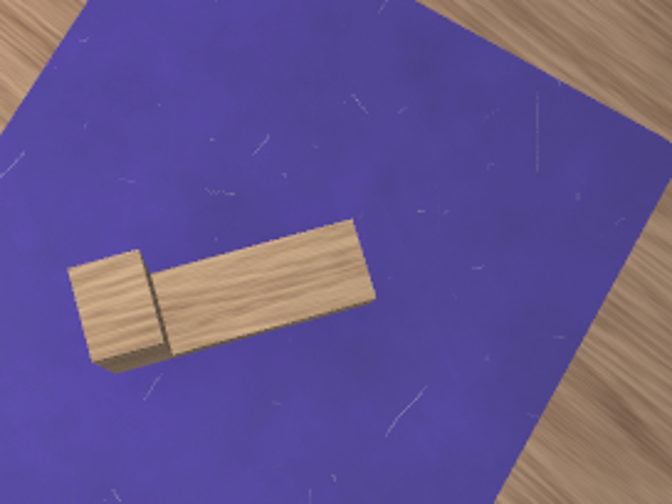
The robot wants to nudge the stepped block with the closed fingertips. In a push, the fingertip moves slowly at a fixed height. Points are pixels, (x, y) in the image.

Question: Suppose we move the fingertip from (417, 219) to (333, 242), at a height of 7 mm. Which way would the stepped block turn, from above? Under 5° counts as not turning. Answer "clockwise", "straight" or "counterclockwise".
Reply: straight
